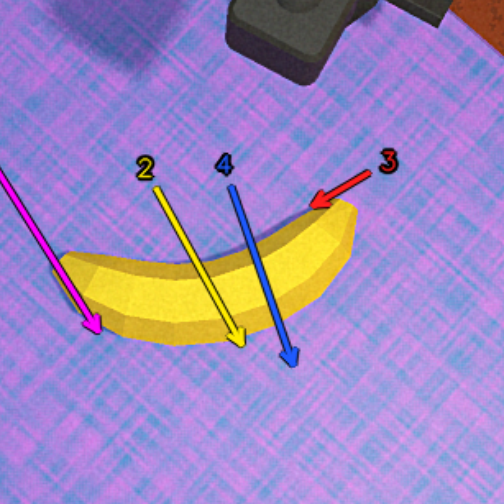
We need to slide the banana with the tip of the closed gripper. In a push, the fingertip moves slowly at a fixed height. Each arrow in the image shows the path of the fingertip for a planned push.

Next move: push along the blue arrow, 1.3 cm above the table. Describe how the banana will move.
It slides, and turns clockwise by about 55° (seen from above).
